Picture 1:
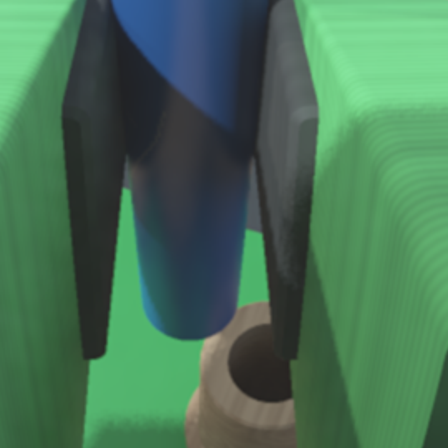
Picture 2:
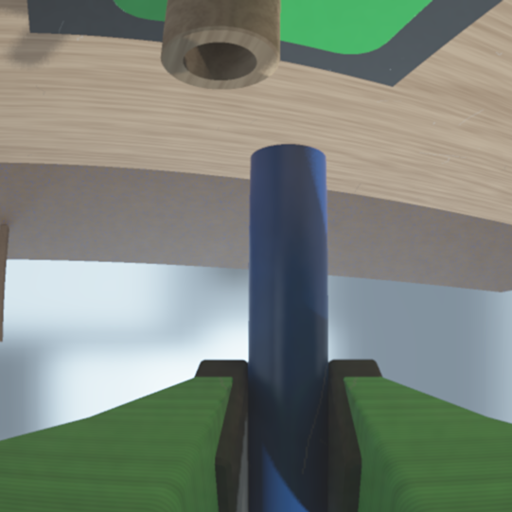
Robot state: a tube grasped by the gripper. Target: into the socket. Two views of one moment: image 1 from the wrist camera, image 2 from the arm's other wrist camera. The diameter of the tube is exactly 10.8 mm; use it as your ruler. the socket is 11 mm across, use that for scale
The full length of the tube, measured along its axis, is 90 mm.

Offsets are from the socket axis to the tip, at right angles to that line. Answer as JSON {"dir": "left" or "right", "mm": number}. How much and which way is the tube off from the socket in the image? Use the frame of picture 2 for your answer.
{"dir": "right", "mm": 10.3}
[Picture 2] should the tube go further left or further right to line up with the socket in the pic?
further left
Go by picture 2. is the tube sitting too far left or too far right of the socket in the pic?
too far right
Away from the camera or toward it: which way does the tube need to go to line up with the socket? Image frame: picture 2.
toward
